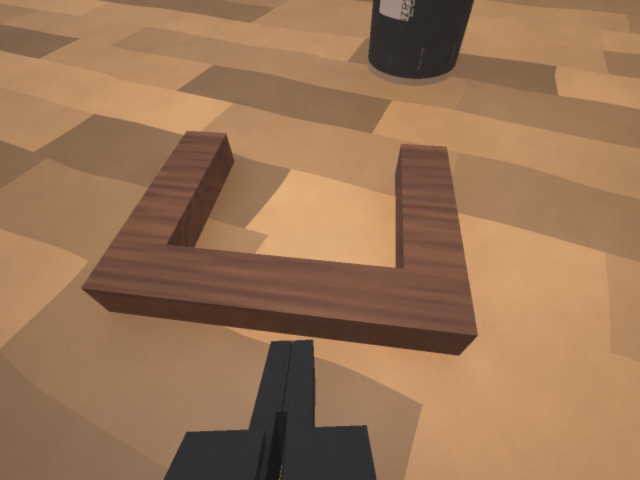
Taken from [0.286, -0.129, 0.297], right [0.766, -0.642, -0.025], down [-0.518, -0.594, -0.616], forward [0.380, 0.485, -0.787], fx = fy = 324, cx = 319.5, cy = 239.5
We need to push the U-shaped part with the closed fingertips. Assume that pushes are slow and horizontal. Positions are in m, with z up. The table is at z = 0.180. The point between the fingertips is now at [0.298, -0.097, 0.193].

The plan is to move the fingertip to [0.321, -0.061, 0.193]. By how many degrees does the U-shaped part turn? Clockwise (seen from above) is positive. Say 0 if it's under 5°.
0
